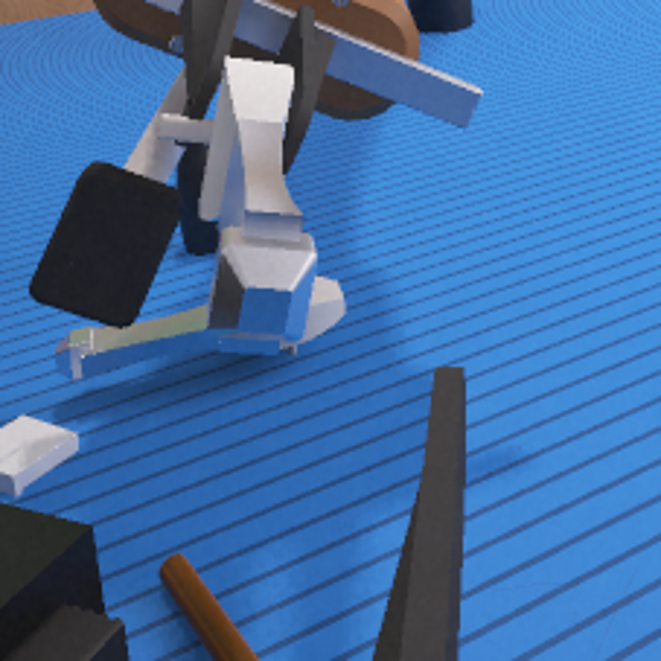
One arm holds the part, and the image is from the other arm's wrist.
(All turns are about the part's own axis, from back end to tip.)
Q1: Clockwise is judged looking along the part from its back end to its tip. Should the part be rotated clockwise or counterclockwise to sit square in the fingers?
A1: counterclockwise
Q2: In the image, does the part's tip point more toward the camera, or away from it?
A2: toward
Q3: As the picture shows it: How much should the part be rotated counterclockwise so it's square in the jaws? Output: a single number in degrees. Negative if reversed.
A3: -13
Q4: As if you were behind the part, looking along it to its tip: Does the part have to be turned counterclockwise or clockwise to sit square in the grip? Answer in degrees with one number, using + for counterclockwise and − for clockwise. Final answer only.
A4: 13
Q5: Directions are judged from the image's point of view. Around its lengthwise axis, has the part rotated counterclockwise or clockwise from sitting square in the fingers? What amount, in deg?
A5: 13 degrees counterclockwise
